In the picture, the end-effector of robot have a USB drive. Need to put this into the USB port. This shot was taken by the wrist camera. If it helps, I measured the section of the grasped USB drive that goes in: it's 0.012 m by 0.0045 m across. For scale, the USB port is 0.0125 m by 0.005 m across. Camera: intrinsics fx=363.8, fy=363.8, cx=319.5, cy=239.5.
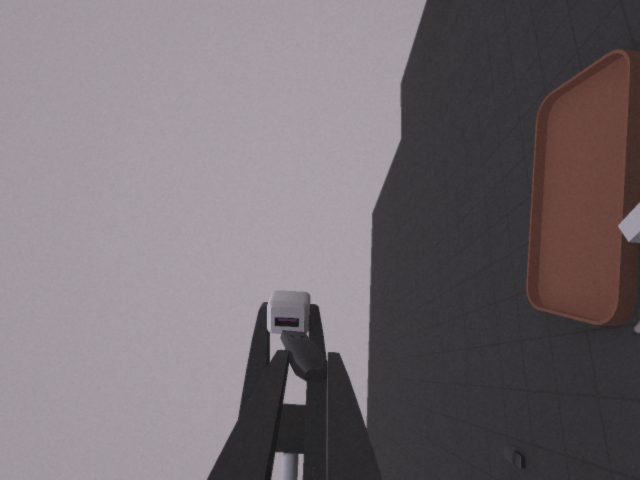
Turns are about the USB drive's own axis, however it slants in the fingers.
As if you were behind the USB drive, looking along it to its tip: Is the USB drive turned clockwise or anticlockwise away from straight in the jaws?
clockwise

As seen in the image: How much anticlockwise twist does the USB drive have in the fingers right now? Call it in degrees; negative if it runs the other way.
-14

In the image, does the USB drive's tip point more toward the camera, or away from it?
away

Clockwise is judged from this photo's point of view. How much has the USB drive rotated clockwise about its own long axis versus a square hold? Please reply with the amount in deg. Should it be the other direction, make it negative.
14
